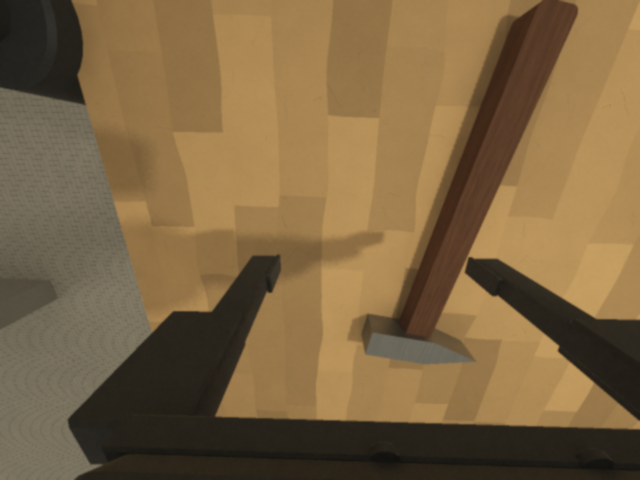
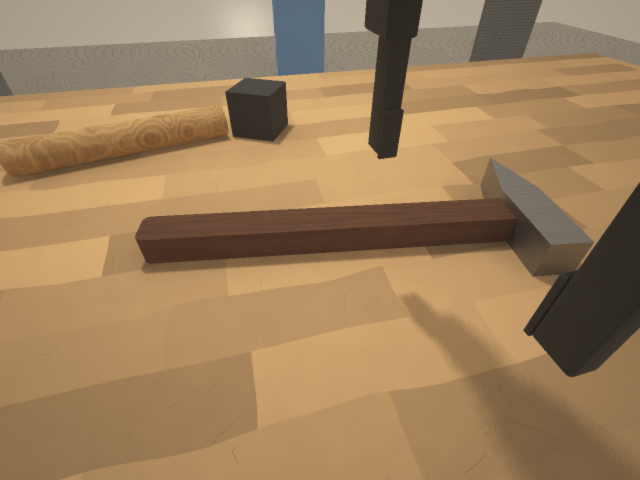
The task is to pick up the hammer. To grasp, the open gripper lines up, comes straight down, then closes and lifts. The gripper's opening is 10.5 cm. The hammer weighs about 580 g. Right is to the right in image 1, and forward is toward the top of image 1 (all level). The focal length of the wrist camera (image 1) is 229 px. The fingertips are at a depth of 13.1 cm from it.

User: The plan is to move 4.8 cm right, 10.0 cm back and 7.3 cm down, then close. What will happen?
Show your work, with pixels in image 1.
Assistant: Open fingertips: (346, 319) and (450, 322)
Their height above the table: 0.7 cm
Way in: clear.
The fingers overlap it by 2.0 cm from their tips.
Width at the pads: 6.1 cm
Once gripped, the pads press on it about 10° from head-on.
Weight: about 580 g
Center of mass: (414, 325), 1.9 cm horizontally from the middle of where it's gripped
The pads can hold that.
Answer: It's held firmly, and lifts cleanly.

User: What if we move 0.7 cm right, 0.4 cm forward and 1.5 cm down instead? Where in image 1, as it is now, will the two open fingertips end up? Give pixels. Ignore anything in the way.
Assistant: (295, 246) and (463, 248)

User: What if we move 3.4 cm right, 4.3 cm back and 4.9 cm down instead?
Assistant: (335, 282) and (462, 284)

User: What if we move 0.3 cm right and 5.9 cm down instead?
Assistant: (297, 230) and (427, 231)
